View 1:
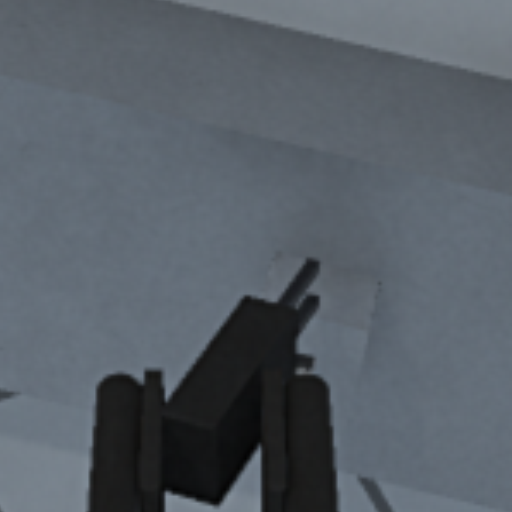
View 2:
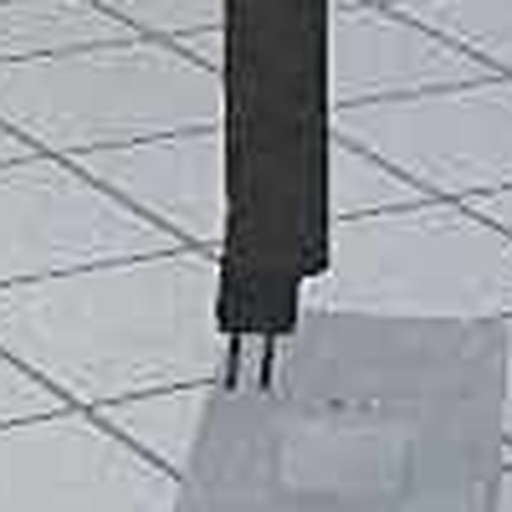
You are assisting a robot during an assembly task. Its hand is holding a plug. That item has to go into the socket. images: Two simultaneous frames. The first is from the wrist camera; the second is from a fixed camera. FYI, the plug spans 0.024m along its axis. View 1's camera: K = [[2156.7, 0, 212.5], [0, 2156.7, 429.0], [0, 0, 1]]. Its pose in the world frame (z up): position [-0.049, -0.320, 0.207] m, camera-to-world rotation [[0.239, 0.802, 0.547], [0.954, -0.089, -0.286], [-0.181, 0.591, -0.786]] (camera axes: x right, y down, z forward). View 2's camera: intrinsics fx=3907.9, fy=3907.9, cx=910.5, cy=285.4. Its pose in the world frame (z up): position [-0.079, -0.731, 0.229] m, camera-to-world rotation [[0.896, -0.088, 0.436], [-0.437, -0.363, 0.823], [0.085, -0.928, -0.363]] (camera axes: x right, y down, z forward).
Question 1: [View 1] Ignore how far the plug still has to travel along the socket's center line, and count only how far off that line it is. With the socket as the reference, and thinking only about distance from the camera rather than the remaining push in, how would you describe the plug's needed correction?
Further from the camera
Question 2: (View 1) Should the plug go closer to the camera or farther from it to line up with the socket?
Farther
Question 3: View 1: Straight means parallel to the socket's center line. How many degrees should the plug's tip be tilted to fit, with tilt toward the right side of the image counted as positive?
-13°
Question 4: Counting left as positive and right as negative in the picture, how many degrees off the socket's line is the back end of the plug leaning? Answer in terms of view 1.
13°
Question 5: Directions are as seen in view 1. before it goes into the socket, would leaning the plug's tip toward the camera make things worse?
yes
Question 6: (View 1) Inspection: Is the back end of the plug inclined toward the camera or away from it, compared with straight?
The back end is inclined 6° away from the camera.
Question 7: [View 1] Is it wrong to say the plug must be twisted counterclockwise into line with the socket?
Yes
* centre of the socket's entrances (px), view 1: (299, 380)
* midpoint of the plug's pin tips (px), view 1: (314, 282)
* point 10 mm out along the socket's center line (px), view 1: (281, 450)
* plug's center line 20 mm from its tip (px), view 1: (210, 428)
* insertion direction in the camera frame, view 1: [0.18, -0.59, 0.79]
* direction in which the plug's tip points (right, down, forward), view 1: [0.42, -0.59, 0.69]
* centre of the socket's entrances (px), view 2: (350, 403)
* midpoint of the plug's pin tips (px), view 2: (246, 386)
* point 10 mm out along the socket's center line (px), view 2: (353, 316)
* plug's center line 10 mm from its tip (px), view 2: (256, 311)
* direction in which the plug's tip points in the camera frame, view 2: [-0.19, 0.81, 0.56]
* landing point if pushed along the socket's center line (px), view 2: (246, 399)
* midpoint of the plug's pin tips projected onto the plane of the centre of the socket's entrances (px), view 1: (316, 272)
